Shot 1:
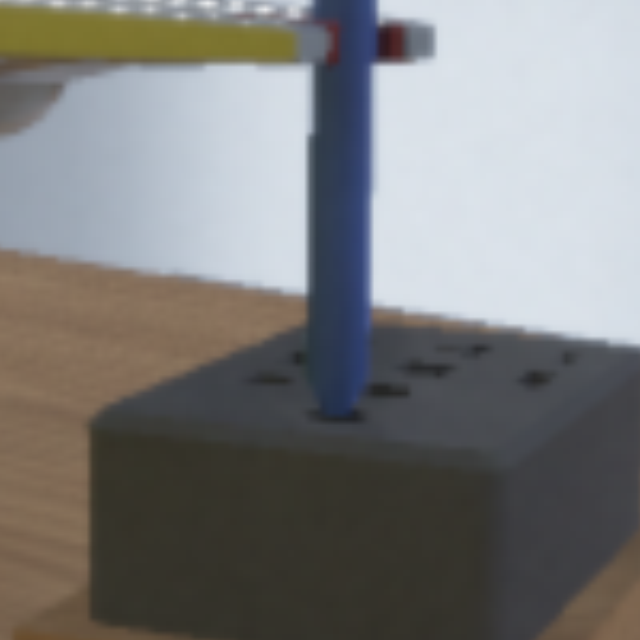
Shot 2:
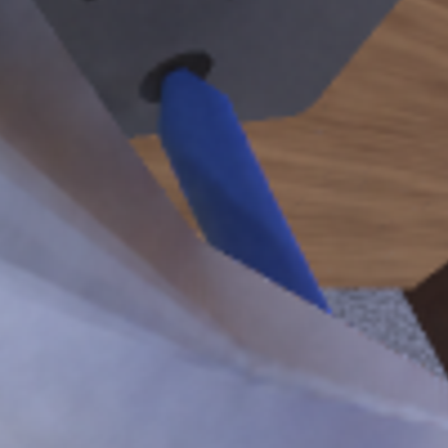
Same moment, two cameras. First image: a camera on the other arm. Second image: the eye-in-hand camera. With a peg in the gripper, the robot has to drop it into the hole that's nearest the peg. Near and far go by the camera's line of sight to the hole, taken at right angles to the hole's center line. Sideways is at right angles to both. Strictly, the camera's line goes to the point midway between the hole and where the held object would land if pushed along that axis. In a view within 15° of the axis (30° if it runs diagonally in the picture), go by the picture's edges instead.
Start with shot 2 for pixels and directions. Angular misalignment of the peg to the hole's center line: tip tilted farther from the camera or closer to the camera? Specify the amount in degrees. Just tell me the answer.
0°
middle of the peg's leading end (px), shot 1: [335, 414]
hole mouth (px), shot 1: [336, 415]
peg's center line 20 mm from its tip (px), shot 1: [339, 240]
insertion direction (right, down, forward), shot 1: [-0.02, 0.97, 0.24]
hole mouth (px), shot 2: [175, 77]
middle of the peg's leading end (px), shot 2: [175, 78]
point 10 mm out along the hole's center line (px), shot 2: [215, 166]
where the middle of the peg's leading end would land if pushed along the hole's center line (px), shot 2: [175, 77]
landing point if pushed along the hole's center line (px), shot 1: [335, 415]
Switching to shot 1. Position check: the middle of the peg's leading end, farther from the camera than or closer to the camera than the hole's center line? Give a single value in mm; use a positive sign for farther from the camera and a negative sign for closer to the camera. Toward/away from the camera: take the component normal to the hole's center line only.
0.0
